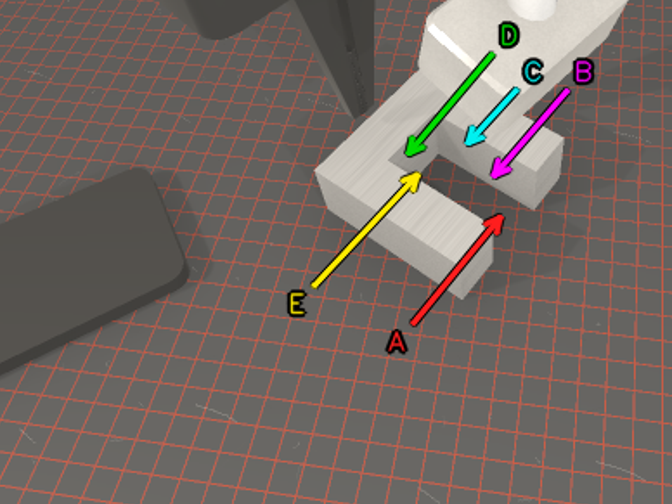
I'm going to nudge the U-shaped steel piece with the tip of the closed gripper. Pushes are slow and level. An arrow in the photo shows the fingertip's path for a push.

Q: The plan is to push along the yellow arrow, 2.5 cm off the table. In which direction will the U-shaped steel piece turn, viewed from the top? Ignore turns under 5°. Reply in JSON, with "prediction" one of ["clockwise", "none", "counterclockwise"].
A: {"prediction": "none"}
